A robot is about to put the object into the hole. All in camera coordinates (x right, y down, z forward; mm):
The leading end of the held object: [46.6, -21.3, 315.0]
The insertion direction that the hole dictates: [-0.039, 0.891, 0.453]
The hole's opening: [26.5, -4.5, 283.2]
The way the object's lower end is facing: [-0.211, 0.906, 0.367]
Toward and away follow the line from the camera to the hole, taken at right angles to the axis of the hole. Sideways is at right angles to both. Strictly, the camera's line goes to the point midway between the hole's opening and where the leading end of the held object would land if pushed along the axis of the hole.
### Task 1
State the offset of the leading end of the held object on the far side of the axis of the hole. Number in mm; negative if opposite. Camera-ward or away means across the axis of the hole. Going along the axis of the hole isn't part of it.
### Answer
38.6
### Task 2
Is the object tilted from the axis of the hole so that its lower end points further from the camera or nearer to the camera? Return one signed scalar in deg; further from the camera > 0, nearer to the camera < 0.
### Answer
-6.3
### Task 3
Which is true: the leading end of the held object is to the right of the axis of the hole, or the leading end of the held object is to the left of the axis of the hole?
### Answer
Right
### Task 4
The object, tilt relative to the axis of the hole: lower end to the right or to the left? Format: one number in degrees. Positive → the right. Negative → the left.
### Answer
-9.1
